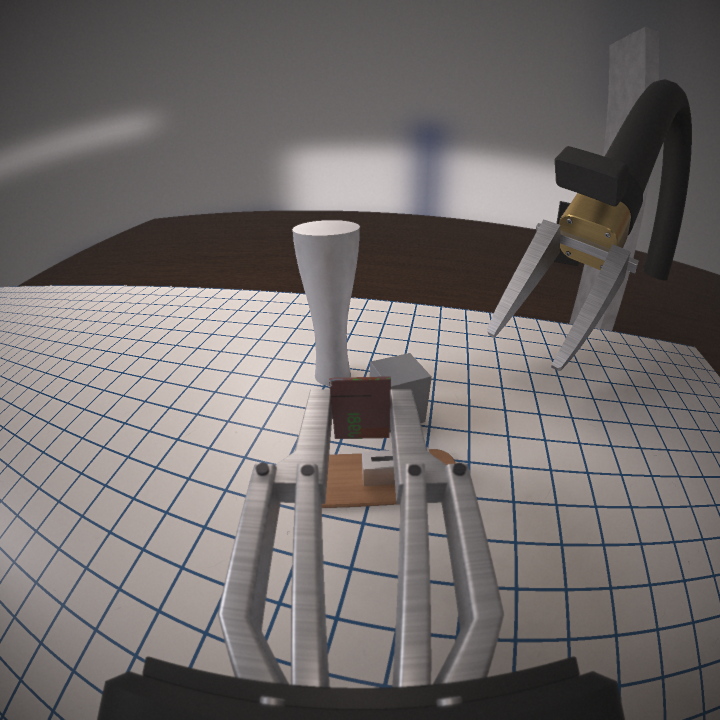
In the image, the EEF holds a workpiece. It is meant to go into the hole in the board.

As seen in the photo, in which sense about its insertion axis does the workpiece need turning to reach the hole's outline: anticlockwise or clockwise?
anticlockwise
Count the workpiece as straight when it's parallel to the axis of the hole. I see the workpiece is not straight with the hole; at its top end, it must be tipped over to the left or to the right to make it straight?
It must be tipped to the right.
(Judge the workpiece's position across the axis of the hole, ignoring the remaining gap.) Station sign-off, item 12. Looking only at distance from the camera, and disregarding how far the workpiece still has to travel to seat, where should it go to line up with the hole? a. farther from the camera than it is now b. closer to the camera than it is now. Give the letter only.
a
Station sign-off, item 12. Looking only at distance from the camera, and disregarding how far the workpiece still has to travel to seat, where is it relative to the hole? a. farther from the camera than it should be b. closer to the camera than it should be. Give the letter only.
b
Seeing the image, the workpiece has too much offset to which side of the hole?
The left
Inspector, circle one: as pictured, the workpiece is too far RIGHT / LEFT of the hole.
Left
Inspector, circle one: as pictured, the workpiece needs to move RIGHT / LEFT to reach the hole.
Right
